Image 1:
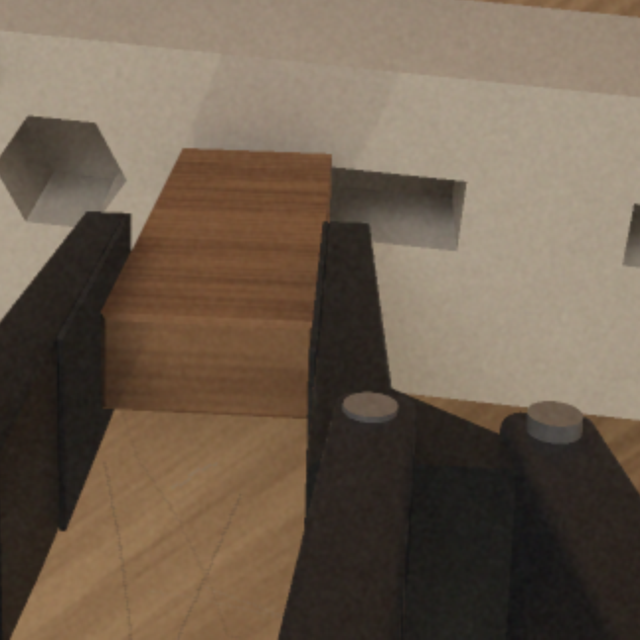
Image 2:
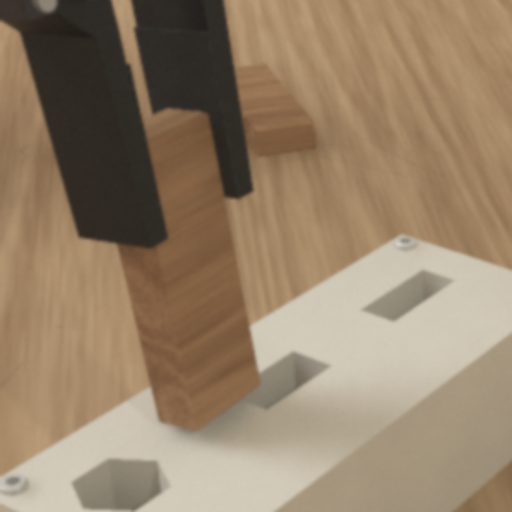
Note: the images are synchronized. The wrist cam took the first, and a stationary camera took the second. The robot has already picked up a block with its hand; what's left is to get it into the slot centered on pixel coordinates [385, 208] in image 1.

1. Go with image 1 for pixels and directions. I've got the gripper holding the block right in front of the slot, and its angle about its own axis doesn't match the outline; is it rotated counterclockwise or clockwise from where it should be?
It's rotated 4.0° counterclockwise from where it should be.
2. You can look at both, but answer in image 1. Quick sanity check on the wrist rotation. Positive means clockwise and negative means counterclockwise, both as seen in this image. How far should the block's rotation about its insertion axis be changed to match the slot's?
4.0°
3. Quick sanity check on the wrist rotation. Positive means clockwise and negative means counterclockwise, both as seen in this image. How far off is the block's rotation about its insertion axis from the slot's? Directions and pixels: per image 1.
-4.0°
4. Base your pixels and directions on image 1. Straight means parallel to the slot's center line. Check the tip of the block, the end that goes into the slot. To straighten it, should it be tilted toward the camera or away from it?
Toward the camera
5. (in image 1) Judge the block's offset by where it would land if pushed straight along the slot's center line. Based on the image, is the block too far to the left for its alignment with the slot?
Yes
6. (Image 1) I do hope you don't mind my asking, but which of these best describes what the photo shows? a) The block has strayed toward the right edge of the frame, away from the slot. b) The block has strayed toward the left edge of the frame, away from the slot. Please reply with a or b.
b
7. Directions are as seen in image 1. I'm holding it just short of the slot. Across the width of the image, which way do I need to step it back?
To the right.
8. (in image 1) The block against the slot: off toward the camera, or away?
toward the camera
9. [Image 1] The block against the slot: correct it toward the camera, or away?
away
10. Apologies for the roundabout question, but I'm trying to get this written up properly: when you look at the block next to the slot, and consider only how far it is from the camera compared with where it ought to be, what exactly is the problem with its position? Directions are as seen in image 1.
It's too close to the camera
